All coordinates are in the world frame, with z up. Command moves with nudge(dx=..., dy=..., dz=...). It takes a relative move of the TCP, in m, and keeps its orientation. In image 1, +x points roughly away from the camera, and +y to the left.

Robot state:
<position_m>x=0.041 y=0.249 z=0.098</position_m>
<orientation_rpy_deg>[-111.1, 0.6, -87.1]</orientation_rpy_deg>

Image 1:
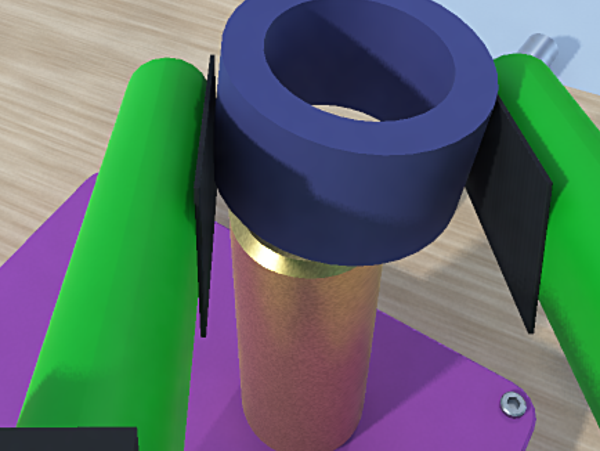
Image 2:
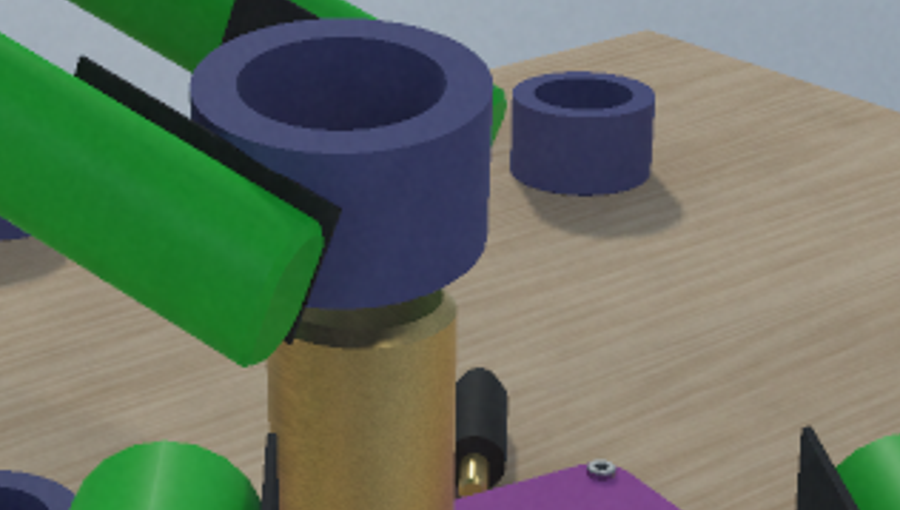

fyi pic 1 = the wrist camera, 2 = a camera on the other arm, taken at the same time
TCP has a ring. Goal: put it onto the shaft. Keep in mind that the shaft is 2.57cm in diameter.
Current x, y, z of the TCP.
x=0.041 y=0.249 z=0.098

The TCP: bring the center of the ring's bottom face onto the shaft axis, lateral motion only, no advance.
nudge(dx=0.001, dy=0.004, dz=0.000)
